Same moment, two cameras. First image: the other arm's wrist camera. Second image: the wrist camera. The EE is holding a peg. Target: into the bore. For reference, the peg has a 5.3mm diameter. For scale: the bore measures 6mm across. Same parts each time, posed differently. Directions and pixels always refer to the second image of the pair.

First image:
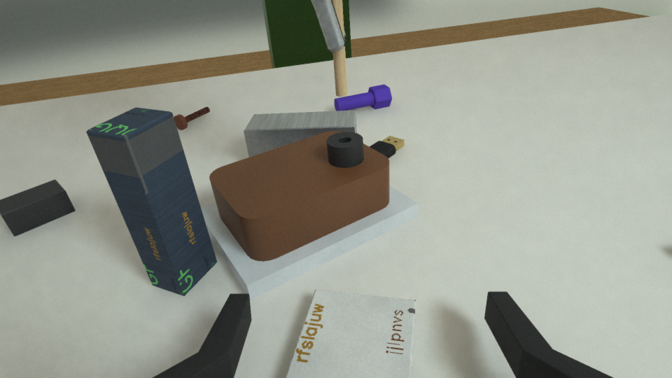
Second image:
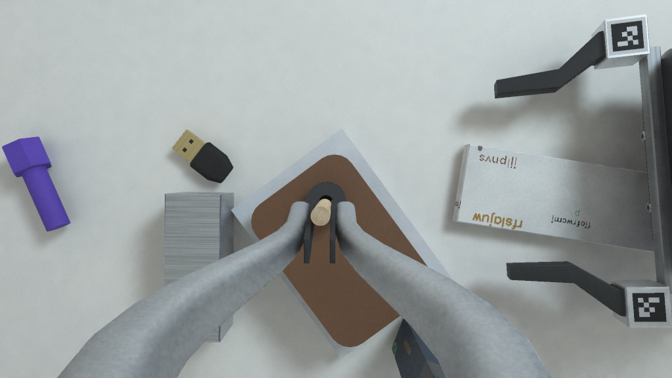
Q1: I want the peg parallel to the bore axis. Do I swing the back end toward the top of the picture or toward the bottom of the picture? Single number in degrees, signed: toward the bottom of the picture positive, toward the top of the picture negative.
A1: 0

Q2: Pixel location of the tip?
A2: x=324, y=205

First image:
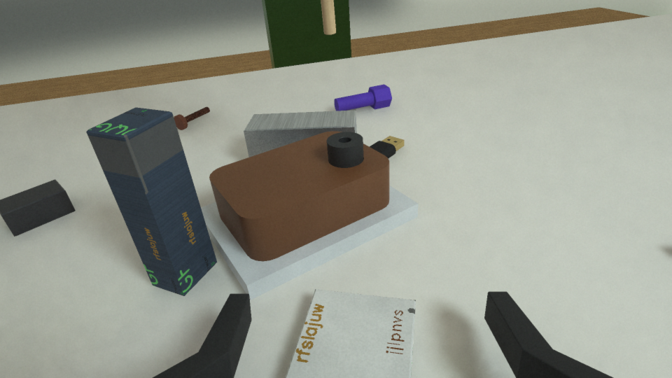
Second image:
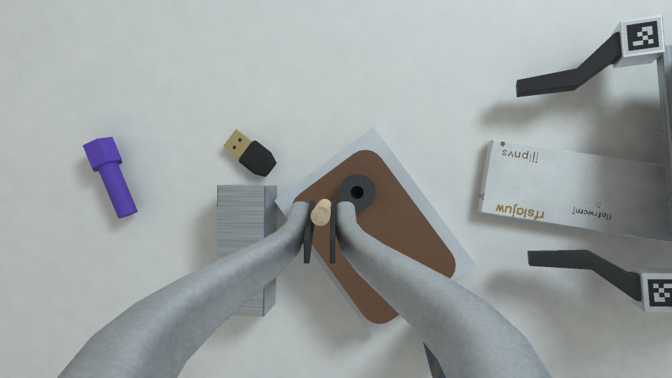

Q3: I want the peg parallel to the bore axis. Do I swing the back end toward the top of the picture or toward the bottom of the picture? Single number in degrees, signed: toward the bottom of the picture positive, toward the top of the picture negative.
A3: 0

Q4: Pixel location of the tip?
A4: x=324, y=205

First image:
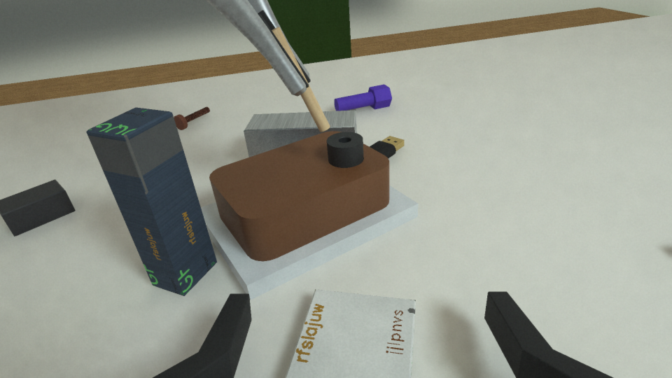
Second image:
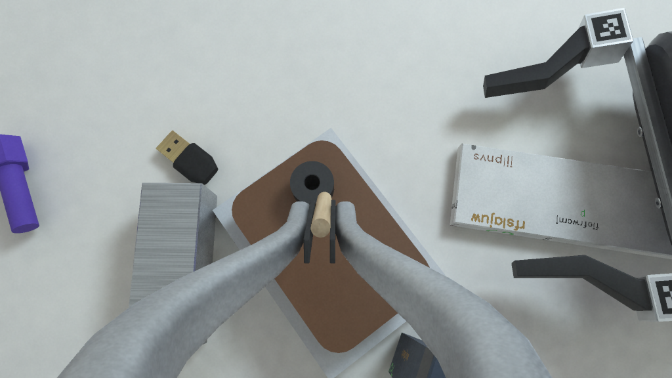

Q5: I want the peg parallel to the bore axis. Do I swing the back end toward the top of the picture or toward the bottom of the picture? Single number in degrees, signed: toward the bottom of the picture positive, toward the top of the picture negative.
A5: -21

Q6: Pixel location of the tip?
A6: x=324, y=198
